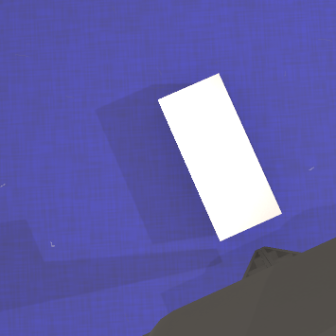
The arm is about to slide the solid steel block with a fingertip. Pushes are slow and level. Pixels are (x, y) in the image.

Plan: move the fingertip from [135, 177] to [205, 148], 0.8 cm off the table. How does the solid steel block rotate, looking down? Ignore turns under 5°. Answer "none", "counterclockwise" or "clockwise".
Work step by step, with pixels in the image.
In the image, it goes mostly right.
The center of mass is at [219, 157].
The push's line passes above the center of mass.
Pushing right, above the center of mass, turns it clockwise.
Answer: clockwise
